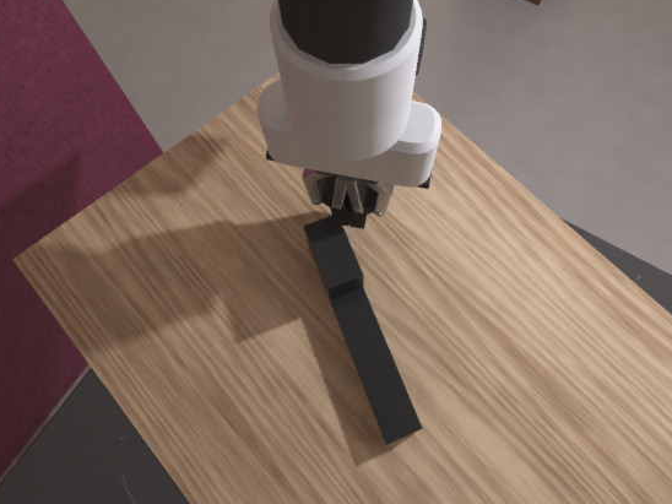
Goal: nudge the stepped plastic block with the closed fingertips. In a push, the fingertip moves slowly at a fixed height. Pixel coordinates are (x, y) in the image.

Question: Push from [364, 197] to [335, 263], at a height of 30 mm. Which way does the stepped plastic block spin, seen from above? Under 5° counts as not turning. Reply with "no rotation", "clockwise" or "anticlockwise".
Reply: anticlockwise
